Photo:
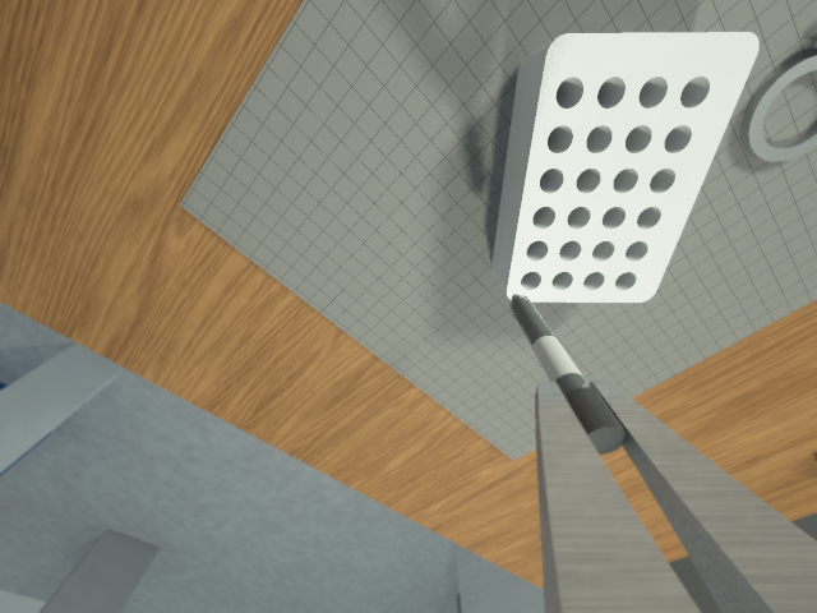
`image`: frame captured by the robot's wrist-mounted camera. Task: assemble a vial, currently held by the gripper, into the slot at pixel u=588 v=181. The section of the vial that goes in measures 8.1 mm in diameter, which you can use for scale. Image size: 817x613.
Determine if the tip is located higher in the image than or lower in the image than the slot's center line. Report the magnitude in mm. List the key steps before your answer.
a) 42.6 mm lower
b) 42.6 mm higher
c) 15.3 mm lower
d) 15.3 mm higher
Tip at (514, 295), slot at (588, 181)
Gap along the axis ≈ 13.3 mm
Pushed straight in, it lands at (506, 282)
Its miss has a component of 103.2 px toward the bottom of the picture
Scale that way ≈ 2.42 px/mm
Offset = 103.2 / 2.42 = 42.6 mm
So: a
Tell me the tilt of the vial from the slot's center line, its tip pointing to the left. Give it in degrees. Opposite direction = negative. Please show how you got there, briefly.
Tip at (514, 295)
50 mm back along its center line: (567, 382)
If it were straight, that would be at (565, 379)
The difference has a component of 3.2 px to the right
At about 3.66 px/mm, that's 3.2 / 3.66 = 0.9 mm
Its back end leans asin(0.9 / 50) = 1° that way, so its tip points to the left
So: 1
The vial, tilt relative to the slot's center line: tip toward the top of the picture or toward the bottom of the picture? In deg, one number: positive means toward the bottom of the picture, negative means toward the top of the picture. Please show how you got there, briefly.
Tip at (514, 295)
50 mm back along its center line: (567, 382)
If it were straight, that would be at (565, 379)
The difference has a component of 2.5 px toward the bottom of the picture
At about 2.9 px/mm, that's 2.5 / 2.9 = 0.9 mm
Its back end leans asin(0.9 / 50) = 1° that way, so its tip points toward the top of the picture
So: -1
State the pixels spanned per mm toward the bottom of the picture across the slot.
2.9
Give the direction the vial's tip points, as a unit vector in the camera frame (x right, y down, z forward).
[0.00, -0.50, 0.86]
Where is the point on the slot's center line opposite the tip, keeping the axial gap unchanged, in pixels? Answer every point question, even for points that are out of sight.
(607, 186)
